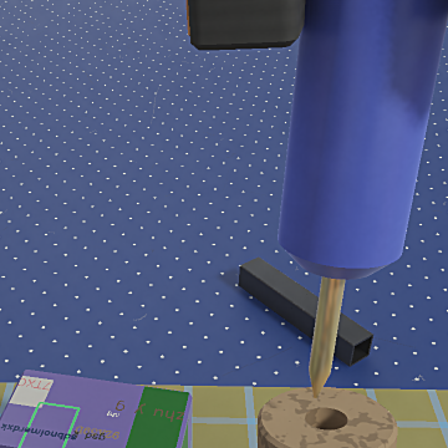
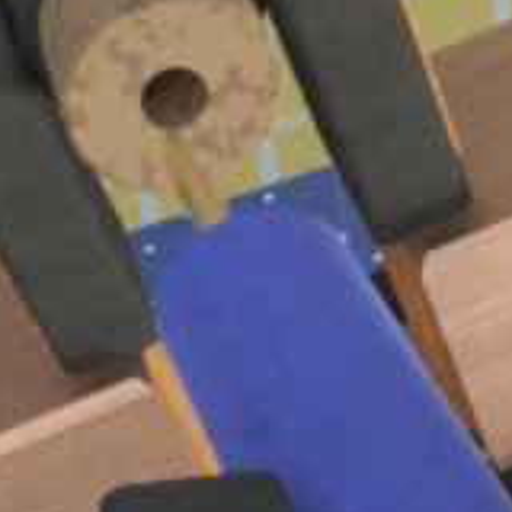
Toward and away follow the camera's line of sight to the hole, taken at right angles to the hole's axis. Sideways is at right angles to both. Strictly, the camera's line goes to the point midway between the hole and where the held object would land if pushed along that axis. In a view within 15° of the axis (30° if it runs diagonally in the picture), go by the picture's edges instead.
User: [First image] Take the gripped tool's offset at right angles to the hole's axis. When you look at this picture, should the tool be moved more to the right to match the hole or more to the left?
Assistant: right
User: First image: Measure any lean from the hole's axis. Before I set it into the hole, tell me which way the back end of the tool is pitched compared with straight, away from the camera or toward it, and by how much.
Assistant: Toward the camera by 4°
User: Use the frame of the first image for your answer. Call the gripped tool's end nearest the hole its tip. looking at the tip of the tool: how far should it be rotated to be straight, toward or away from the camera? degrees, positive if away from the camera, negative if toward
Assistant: -4°
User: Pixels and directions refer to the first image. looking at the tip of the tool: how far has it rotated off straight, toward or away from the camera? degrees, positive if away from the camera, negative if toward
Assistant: +4°
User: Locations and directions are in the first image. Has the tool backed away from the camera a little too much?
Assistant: No
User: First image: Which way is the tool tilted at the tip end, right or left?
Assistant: Left
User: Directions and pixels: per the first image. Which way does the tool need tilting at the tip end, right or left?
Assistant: Right
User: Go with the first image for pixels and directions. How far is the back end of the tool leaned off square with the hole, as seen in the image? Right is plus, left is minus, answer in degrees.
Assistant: 5°
